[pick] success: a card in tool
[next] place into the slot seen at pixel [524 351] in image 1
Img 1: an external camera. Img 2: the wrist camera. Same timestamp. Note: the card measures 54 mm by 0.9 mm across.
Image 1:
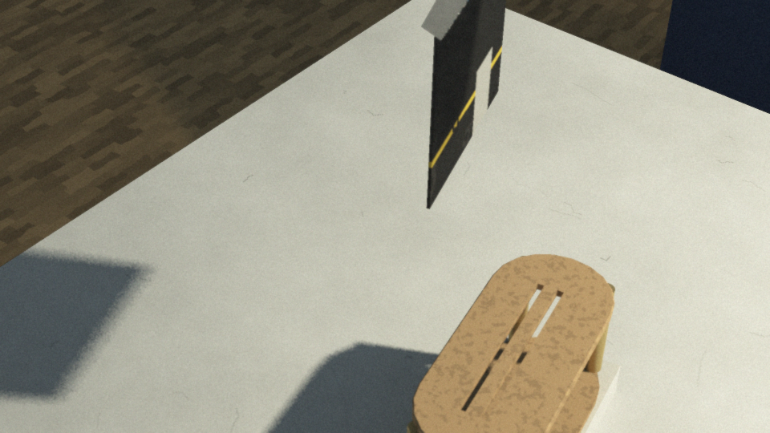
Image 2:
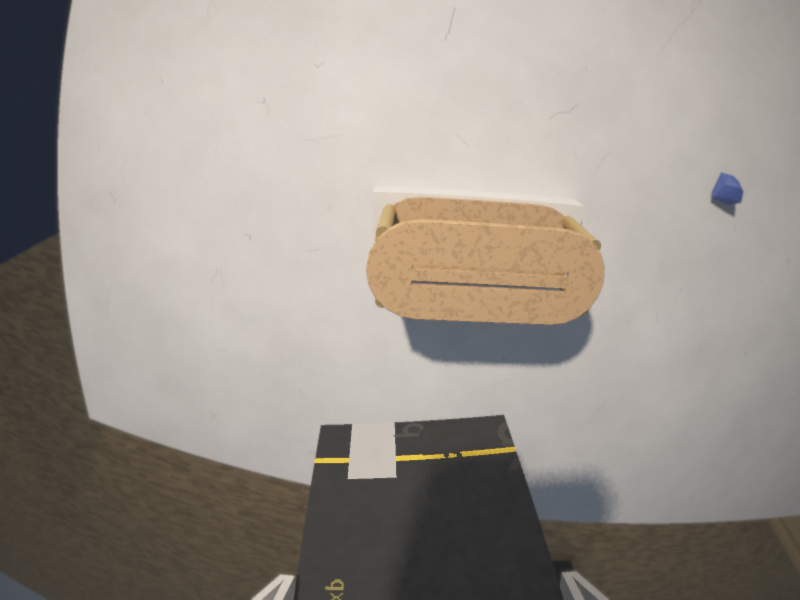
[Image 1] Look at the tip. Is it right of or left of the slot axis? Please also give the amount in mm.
Left, 21.7 mm
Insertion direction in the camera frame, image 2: [0.03, -0.44, 0.90]
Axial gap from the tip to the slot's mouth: 41.1 mm
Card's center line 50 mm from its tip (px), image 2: [425, 569]
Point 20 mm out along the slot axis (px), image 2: [502, 295]
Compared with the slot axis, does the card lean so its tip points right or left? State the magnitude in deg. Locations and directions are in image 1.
Right, 0.3 degrees
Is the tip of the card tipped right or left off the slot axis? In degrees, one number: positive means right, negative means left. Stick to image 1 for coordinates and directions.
+0.3
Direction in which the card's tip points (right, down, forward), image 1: [-0.02, 0.73, 0.69]
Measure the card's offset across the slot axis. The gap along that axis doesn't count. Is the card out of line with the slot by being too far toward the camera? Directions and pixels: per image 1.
No
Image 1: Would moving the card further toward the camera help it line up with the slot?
Yes
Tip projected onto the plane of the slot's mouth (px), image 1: [455, 261]
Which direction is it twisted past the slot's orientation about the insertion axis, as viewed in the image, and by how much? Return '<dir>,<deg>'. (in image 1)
counterclockwise,4.3
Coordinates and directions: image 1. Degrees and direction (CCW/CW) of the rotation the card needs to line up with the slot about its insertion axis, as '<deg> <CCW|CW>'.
4.3 CW
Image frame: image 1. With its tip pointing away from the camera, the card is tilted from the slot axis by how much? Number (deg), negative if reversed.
+4.0
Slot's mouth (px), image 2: [492, 270]
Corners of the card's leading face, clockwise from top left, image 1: [493, 93], [496, 94], [431, 206], [428, 205]
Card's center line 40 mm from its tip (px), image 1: [472, 26]
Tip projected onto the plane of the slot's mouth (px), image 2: [414, 348]
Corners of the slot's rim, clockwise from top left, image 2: [412, 264], [568, 272], [567, 277], [412, 269]
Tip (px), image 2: [412, 422]
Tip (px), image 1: [464, 147]
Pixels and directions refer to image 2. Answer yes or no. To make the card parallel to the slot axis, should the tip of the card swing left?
No
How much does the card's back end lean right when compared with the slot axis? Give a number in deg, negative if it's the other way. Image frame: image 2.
+4.0
